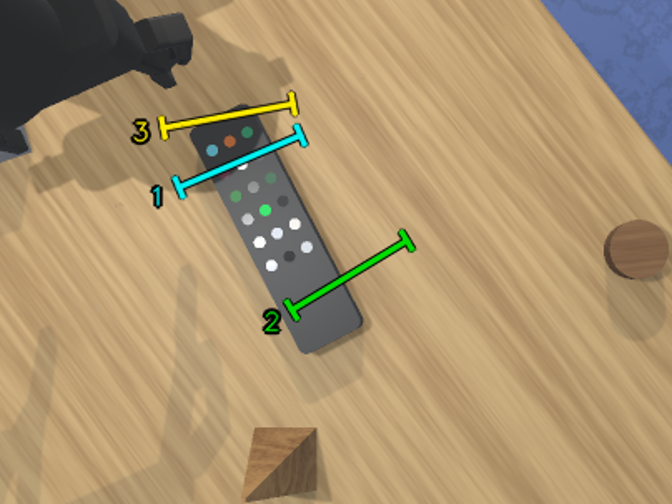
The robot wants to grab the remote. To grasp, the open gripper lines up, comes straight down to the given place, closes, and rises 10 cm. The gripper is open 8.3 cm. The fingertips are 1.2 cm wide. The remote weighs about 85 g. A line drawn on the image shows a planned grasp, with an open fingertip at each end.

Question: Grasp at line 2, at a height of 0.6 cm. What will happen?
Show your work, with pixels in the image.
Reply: Open fingertips: (291, 310) and (406, 240)
Way in: a finger hits the remote at (281, 303).
Answer: A finger hits the remote on the way in.
